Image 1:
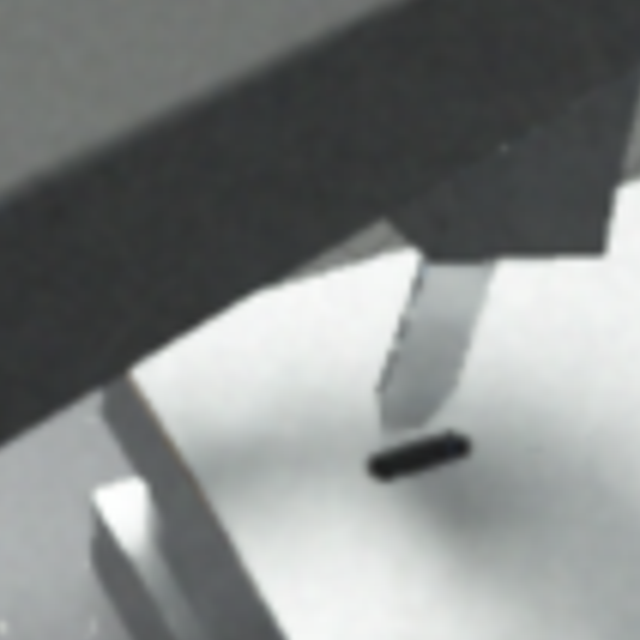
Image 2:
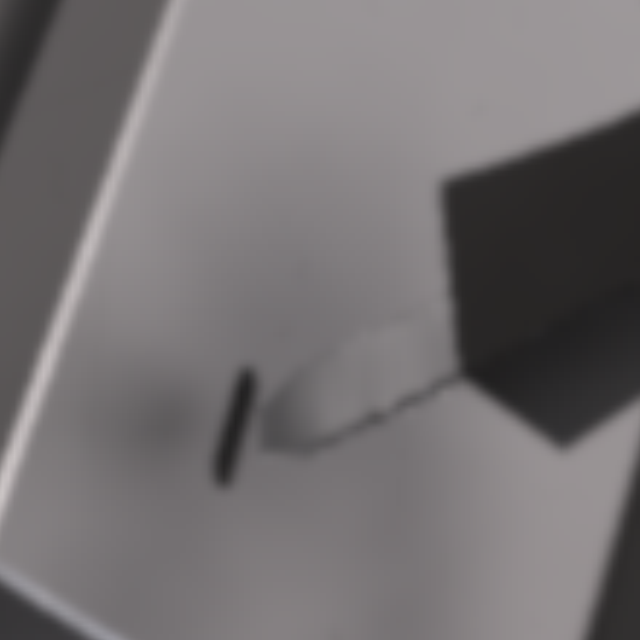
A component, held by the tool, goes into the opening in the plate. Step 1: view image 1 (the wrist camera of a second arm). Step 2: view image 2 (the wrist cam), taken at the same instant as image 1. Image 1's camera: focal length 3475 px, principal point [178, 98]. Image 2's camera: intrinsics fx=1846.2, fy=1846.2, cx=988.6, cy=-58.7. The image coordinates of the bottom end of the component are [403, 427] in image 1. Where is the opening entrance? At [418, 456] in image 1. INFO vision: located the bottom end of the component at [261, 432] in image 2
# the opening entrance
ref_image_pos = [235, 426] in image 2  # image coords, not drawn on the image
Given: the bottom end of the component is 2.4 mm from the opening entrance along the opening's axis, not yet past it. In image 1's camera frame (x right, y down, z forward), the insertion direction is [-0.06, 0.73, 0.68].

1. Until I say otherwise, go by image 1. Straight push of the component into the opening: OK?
Not yet. Swing the component's back end 8° left and 18° towards the camera, pivoting on its tip. Shift the component 1.3 mm right. Then guide it straight in.
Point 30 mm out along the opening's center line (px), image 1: [472, 126]
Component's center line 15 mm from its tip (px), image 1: [468, 232]
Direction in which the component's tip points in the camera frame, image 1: [-0.25, 0.87, 0.43]
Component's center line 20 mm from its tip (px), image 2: [555, 289]
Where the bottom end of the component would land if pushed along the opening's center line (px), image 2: [224, 436]
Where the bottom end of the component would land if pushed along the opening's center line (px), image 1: [399, 451]
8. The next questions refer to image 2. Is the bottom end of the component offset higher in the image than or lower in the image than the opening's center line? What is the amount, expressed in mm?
Lower, 0.5 mm
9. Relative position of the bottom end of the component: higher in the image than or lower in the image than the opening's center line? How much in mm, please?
Lower, 0.5 mm
